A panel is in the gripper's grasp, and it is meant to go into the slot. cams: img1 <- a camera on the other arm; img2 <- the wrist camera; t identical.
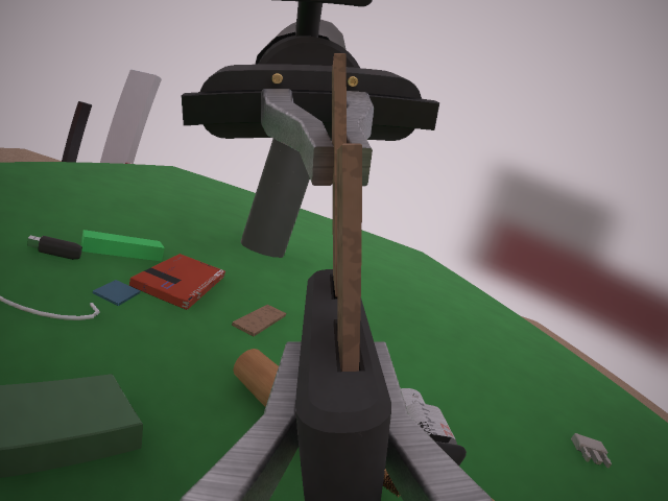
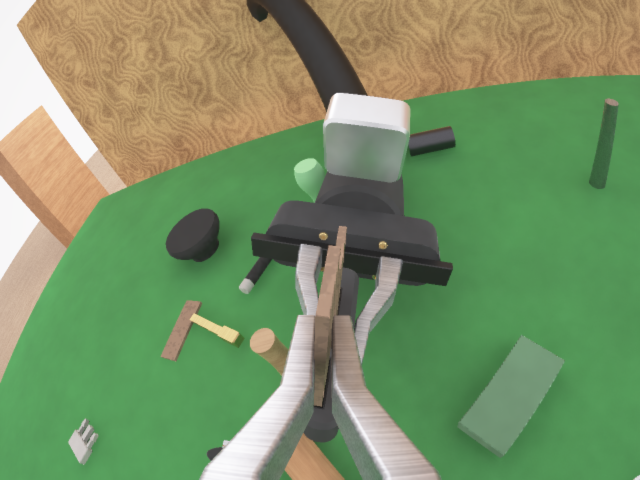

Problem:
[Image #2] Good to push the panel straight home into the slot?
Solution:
Yes. It's lined up and straight, so push it straight in.

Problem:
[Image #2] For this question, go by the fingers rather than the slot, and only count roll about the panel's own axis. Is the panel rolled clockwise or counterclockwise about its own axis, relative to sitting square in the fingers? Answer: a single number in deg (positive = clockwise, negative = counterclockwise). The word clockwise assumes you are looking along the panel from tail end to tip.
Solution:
+8
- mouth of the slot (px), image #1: (338, 285)
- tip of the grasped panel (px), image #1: (339, 284)
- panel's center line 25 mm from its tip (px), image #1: (338, 198)
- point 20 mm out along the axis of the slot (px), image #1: (338, 216)
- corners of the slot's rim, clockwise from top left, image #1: (331, 274), (342, 274), (347, 298), (333, 298)
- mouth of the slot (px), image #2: (322, 381)
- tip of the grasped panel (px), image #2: (321, 381)
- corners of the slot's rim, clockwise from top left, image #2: (321, 356), (330, 358), (322, 407), (313, 406)
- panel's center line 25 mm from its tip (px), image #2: (323, 353)
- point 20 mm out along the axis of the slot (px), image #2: (323, 360)
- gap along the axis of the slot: 0.1 mm
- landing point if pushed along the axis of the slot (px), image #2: (321, 381)
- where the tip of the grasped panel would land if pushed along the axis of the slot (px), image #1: (339, 285)
